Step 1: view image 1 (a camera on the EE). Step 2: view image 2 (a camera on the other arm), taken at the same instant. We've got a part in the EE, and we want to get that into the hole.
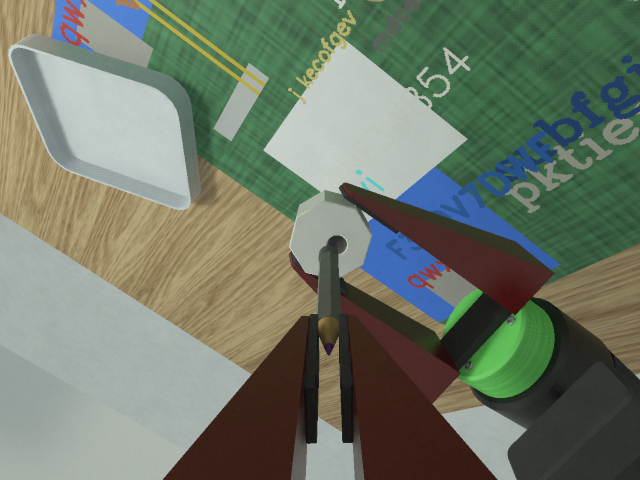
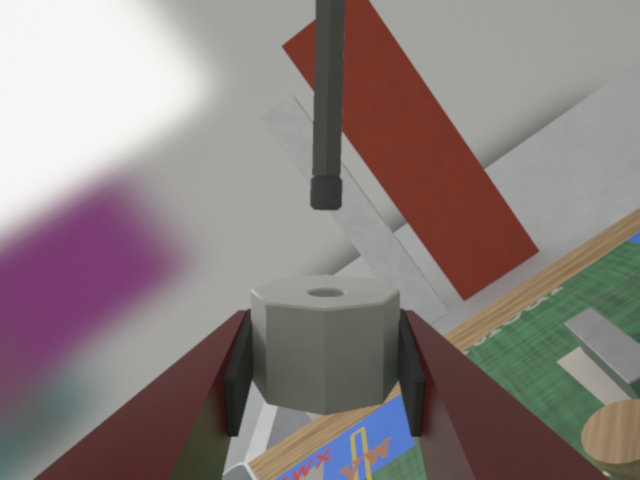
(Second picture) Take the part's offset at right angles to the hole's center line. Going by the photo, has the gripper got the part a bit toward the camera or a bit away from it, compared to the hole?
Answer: A bit away from the camera, 5 mm.
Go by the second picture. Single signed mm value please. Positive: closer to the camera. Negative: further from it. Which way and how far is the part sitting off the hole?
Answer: -5
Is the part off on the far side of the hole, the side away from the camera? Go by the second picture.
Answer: Yes
